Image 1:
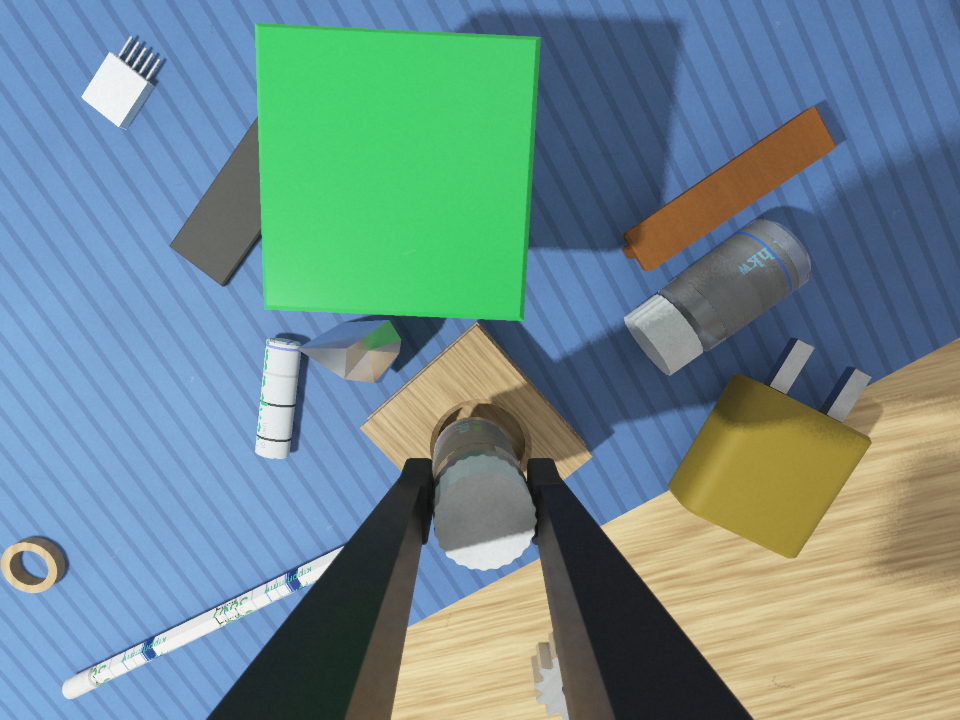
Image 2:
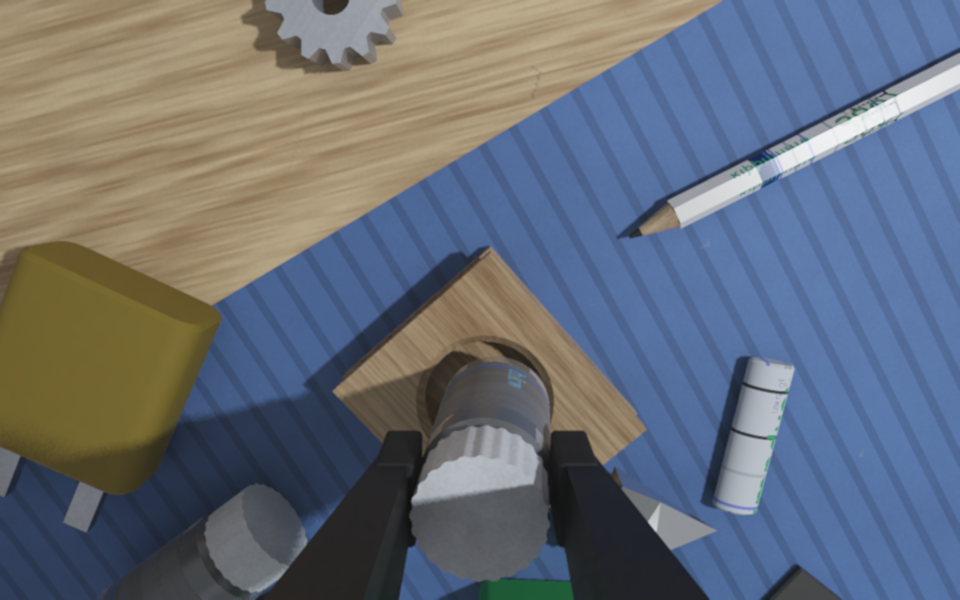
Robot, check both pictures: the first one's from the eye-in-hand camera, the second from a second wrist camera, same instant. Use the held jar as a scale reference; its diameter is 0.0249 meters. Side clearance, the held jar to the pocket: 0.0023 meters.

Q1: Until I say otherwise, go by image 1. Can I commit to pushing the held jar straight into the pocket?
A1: Not yet. Swing the held jar's back end 4° left and 3° away from the camera, pivoting on its leading end. Shift the held jar 2.8 mm right. Then slide it straight in.
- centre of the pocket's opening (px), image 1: (480, 448)
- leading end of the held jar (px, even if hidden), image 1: (472, 452)
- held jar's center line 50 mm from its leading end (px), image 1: (484, 518)
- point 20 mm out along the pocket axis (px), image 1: (481, 472)
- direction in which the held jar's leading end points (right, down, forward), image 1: [-0.07, -0.13, 0.99]
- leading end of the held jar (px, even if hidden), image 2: (496, 403)
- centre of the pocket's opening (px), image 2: (485, 402)
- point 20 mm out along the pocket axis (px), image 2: (484, 433)
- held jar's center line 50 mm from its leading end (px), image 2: (479, 515)
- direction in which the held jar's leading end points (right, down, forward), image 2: [0.07, -0.24, 0.97]
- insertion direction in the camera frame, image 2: [0.00, -0.19, 0.98]
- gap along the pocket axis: 2.4 mm
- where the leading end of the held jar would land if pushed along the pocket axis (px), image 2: (496, 400)
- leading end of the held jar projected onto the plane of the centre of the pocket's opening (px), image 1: (472, 450)

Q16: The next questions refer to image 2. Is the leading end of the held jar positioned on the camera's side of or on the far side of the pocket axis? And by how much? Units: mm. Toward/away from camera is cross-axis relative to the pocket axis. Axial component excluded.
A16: camera's side, 0.6 mm
